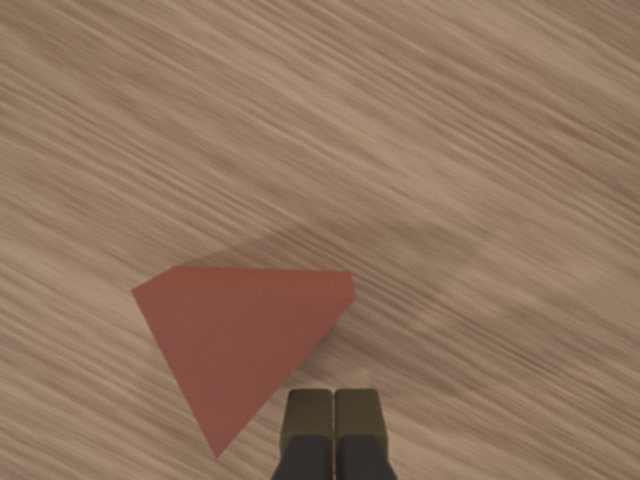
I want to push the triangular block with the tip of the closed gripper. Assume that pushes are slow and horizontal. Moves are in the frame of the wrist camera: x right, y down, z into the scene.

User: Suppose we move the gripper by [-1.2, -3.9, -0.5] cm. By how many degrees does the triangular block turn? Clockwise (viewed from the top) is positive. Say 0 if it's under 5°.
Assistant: -44

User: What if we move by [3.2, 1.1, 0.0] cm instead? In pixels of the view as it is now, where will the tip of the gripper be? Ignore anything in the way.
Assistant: [469, 463]

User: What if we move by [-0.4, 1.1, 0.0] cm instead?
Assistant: [316, 464]

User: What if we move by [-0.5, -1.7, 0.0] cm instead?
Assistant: [313, 345]
